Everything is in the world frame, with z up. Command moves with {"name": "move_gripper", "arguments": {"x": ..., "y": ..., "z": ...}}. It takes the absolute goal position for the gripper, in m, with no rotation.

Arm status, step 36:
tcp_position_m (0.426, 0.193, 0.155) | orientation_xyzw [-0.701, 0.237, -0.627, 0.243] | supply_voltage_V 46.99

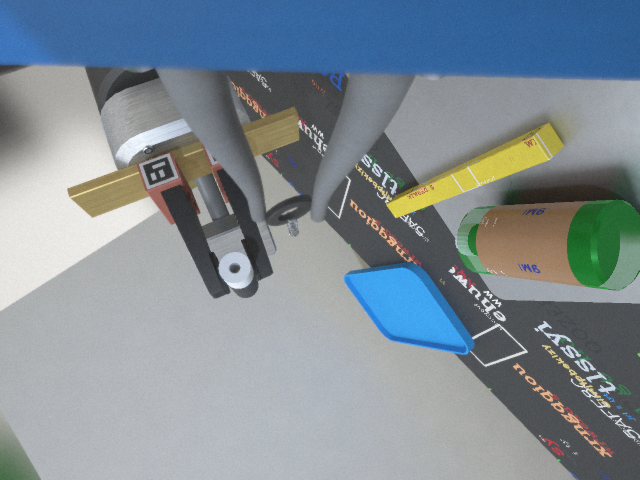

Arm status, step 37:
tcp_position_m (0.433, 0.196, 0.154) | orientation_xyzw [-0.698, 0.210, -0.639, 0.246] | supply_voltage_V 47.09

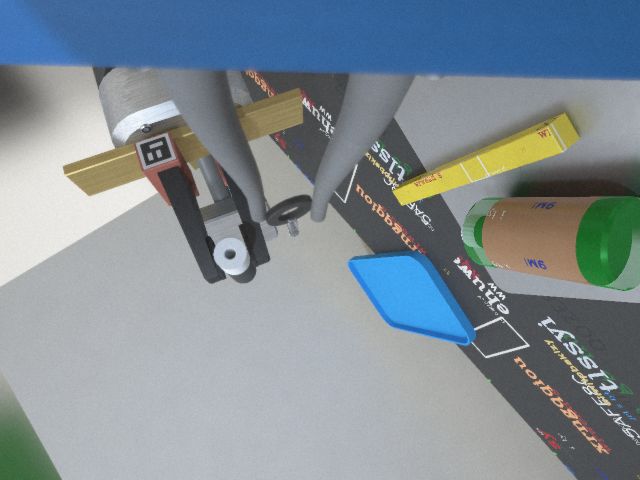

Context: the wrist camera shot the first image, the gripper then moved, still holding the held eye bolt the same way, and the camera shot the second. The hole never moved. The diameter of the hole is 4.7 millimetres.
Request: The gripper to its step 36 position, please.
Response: {"name": "move_gripper", "arguments": {"x": 0.426, "y": 0.193, "z": 0.155}}

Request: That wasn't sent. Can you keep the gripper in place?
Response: {"name": "move_gripper", "arguments": {"x": 0.433, "y": 0.196, "z": 0.154}}
